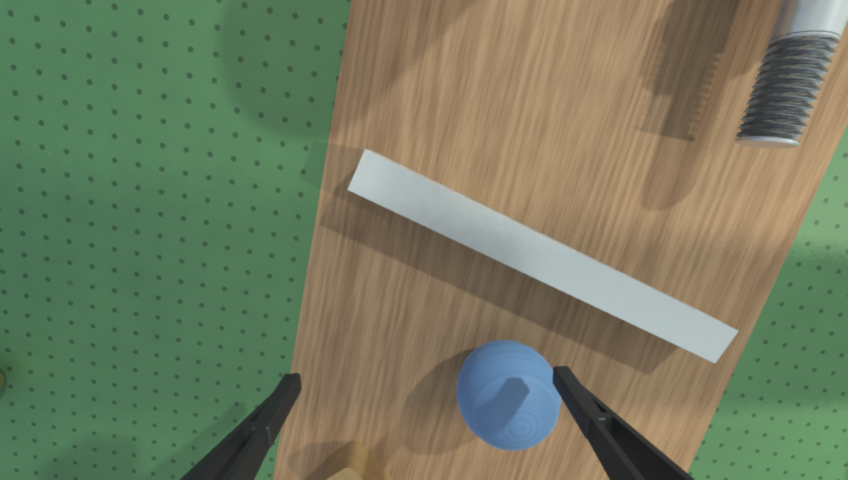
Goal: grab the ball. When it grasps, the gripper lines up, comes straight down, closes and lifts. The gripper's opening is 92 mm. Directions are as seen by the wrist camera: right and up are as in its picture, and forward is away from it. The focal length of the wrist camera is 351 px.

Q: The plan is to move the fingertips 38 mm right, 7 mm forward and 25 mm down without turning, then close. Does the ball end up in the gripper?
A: No

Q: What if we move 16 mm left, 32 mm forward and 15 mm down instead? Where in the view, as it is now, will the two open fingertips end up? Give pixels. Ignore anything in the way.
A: (290, 384) and (490, 379)
